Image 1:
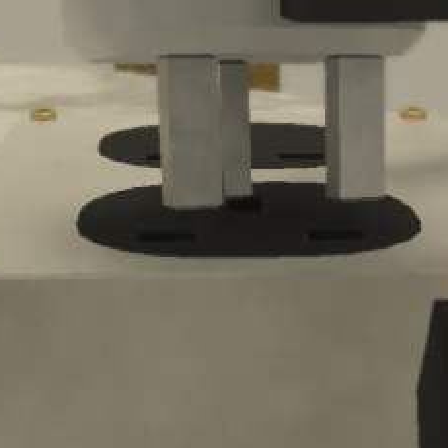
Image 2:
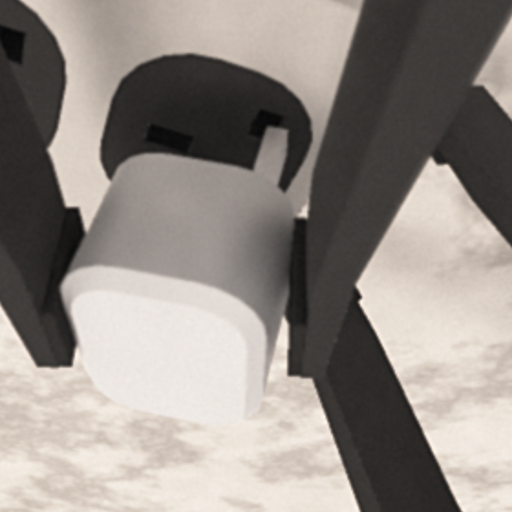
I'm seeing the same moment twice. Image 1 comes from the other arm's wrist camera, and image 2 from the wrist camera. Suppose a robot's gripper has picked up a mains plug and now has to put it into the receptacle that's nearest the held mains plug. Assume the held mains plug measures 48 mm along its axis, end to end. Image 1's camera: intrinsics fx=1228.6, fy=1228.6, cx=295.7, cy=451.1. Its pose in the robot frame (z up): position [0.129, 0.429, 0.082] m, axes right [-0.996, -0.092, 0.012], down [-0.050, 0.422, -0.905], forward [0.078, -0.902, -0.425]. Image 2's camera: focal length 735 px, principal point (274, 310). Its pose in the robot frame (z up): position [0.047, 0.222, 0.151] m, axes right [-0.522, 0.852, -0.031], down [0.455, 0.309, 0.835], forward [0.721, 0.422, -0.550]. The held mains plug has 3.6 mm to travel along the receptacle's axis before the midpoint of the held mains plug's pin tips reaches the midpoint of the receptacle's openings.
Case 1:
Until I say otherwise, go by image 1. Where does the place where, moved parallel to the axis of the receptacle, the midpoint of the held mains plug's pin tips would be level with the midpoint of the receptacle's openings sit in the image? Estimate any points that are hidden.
(248, 227)
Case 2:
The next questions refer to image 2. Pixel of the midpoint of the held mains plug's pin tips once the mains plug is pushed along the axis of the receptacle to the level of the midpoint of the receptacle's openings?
(231, 159)
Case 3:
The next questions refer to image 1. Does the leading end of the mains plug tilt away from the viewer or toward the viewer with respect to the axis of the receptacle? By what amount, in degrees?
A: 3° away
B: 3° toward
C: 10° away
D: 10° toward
D
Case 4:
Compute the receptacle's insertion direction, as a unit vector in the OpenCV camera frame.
[-0.01, 0.91, 0.42]
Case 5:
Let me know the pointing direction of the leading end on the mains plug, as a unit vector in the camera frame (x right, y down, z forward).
[0.02, 0.97, 0.26]
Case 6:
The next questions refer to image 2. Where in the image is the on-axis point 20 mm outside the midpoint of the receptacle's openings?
(195, 224)
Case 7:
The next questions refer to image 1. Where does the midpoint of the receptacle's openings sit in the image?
(248, 215)
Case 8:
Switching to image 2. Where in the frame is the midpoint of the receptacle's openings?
(203, 150)
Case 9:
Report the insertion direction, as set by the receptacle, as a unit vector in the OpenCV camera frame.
[0.03, -0.83, 0.55]
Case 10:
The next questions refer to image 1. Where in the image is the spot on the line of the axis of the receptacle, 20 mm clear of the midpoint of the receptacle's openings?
(248, 64)
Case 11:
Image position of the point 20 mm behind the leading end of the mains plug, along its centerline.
(243, 40)
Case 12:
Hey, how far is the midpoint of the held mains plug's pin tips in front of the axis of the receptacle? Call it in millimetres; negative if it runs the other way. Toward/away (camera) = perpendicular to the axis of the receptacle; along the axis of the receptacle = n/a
6.2
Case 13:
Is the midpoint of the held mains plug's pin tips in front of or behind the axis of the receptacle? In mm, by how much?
in front, 6.2 mm
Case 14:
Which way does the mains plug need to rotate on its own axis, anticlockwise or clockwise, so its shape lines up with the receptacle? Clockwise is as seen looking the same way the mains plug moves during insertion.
clockwise
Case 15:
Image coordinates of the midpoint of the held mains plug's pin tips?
(248, 200)
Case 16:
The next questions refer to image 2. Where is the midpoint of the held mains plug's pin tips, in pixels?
(230, 172)
